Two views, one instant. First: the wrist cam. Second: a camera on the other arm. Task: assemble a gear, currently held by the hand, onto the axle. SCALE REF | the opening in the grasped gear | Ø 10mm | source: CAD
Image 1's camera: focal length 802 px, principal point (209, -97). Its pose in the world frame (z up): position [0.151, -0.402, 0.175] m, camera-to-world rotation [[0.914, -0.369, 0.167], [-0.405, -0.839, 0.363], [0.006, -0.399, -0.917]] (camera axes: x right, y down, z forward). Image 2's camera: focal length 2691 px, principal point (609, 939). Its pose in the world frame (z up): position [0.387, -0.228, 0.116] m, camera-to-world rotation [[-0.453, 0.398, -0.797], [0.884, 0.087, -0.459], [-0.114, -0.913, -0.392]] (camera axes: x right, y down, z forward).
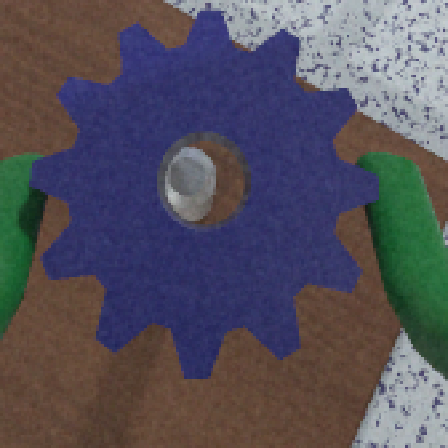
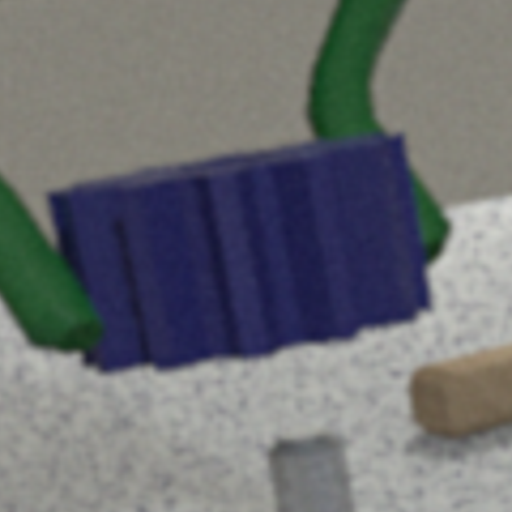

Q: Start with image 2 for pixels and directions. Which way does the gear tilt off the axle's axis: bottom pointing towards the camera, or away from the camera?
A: Towards

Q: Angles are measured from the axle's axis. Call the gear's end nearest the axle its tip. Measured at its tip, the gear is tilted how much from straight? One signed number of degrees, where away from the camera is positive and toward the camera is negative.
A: -3°
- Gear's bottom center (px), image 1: (204, 182)
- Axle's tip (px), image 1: (187, 176)
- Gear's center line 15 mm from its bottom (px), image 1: (204, 180)
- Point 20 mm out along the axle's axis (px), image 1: (183, 161)
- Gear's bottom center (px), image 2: (259, 338)
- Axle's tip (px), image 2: (303, 433)
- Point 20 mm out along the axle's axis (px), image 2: (272, 241)
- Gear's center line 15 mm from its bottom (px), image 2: (231, 190)
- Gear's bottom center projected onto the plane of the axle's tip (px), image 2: (275, 436)
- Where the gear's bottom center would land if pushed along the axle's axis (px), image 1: (204, 188)
